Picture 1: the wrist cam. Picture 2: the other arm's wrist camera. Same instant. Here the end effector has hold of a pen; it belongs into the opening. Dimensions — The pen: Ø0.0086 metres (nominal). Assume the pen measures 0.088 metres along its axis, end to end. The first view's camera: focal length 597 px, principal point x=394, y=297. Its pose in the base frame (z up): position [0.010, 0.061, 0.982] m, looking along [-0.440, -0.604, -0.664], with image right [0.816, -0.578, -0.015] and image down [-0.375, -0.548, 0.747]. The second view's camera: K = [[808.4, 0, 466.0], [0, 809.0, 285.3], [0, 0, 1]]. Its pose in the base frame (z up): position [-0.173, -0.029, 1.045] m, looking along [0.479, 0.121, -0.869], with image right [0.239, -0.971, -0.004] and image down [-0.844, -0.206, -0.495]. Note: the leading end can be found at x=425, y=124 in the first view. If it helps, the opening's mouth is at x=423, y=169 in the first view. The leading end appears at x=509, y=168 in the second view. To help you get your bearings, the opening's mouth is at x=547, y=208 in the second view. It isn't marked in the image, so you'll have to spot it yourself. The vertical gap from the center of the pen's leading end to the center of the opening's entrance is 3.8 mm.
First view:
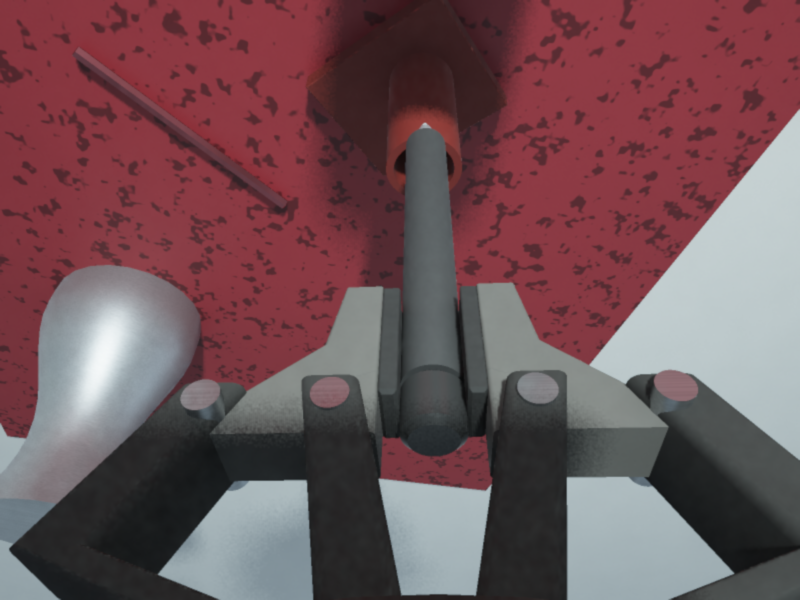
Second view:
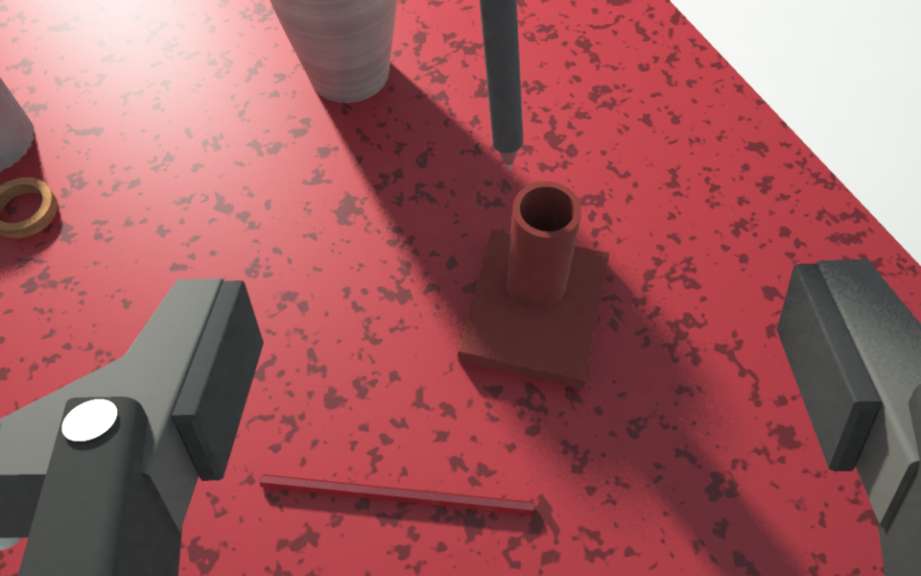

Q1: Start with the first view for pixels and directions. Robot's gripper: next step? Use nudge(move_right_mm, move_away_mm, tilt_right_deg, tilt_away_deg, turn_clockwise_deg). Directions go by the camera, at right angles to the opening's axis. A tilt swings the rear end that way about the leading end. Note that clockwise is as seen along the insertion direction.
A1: nudge(-0.6, 15.5, 0, 7, 0)
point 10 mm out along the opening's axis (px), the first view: x=424, y=194
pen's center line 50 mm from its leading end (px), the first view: x=428, y=254
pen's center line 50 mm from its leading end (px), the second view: x=499, y=23
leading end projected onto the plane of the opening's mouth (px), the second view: x=509, y=176
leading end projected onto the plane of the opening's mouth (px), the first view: x=424, y=115
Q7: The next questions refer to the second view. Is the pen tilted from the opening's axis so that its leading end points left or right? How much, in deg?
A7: right, 6°
